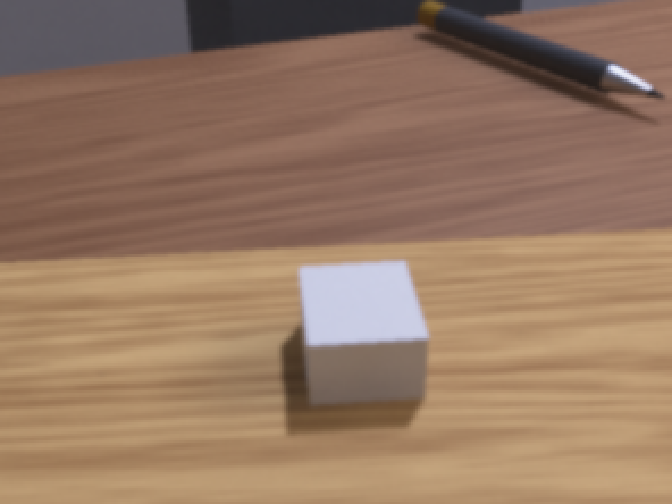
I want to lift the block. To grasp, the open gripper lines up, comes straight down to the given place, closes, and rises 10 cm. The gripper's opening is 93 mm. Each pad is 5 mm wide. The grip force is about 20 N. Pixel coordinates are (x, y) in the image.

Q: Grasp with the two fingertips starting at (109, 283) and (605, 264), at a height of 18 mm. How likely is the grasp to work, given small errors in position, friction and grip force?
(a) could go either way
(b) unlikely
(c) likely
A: b
